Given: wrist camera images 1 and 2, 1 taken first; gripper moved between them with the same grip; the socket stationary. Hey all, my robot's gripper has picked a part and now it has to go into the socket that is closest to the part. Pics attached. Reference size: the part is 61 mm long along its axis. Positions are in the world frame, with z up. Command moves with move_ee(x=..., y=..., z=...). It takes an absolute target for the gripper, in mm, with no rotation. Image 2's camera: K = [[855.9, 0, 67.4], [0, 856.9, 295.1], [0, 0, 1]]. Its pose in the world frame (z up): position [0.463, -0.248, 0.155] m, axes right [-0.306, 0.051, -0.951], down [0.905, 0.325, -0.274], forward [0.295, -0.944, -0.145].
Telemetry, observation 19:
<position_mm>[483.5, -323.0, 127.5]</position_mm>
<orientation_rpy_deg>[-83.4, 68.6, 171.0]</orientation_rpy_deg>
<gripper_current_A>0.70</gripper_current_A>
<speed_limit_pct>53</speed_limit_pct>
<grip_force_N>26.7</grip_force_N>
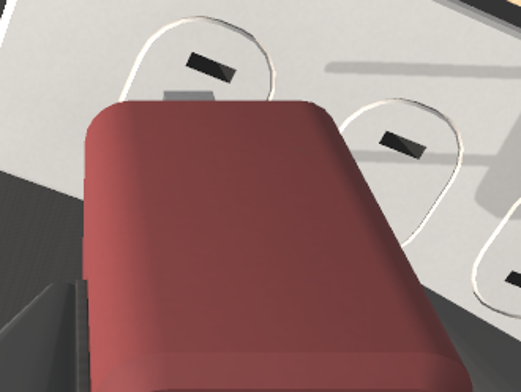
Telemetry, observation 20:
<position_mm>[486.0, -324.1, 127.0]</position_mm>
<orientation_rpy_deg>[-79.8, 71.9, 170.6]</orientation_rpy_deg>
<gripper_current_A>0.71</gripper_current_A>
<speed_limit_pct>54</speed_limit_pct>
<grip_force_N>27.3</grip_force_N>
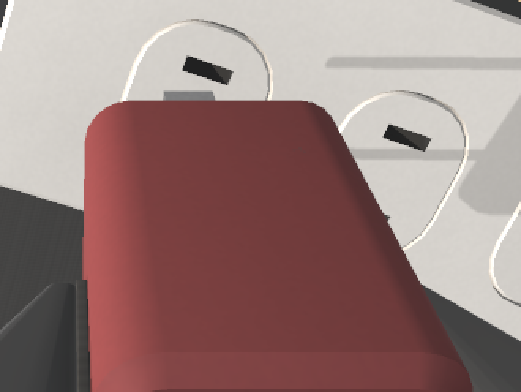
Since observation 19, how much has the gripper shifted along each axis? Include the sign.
[2.5, -1.1, -0.5]
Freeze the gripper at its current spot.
move_ee(x=486.0, y=-324.1, z=127.0)
